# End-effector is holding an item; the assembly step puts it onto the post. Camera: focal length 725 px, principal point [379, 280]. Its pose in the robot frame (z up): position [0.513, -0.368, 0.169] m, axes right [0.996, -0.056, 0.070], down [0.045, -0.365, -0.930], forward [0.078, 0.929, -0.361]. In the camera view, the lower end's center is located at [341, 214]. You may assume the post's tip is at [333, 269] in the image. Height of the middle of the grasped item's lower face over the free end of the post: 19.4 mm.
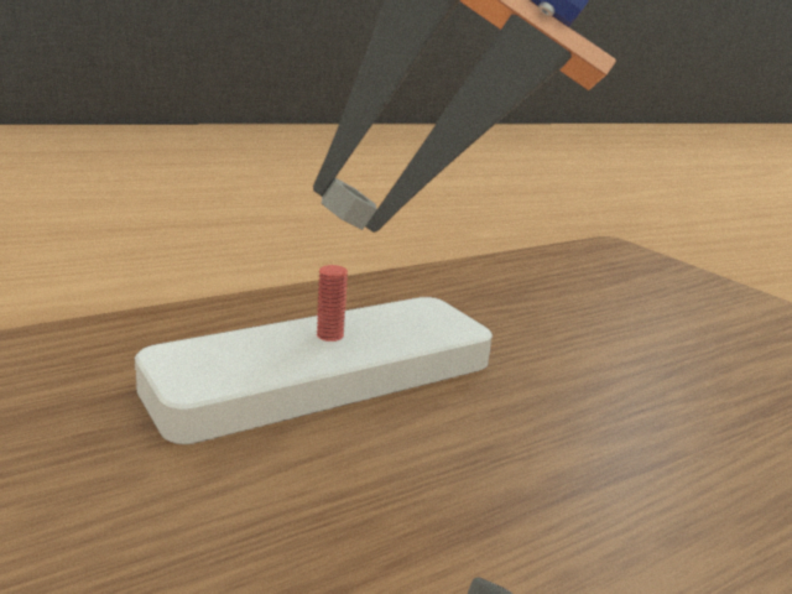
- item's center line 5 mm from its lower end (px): [349, 201]
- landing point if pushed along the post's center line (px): [338, 269]

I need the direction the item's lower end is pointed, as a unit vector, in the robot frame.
[-0.50, -0.07, -0.86]

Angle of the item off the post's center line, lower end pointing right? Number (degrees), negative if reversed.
-30

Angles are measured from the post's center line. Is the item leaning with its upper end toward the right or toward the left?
Its upper end is leaning toward the right.
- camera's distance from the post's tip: 24.6 cm

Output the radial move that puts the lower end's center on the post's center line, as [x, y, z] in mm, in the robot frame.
[-1.7, 0.1, 0.0]

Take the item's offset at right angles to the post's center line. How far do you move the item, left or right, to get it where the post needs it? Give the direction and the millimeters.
1.7 mm left

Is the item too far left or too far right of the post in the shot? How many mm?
Right, 1.7 mm

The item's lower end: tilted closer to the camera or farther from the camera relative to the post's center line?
closer

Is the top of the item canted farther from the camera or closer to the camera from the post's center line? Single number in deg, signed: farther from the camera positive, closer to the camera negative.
5

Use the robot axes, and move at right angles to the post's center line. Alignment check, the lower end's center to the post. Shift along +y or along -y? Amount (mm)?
+y, 0.1 mm

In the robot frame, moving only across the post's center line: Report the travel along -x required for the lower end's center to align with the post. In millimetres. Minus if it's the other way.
1.7
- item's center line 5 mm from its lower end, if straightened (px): [342, 199]
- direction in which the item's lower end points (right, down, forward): [-0.56, 0.80, 0.21]
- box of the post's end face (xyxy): [319, 264, 347, 274]

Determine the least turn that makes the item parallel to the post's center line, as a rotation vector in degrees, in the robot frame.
[4, -30, 0]
